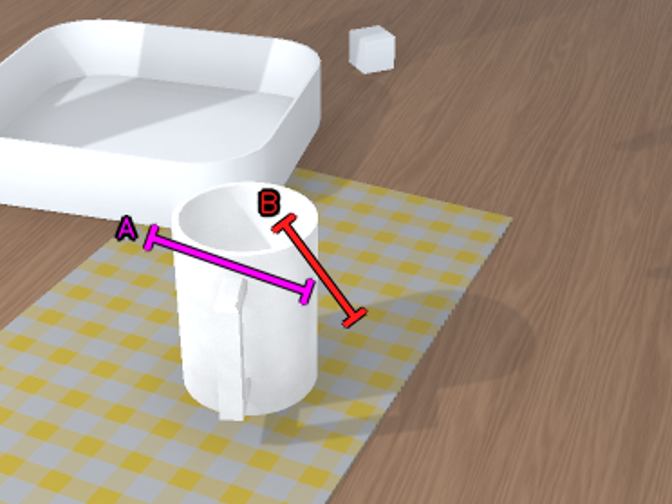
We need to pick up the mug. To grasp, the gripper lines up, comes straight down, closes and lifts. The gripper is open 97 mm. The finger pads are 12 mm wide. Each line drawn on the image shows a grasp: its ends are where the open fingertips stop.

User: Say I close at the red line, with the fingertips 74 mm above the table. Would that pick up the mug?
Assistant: No.
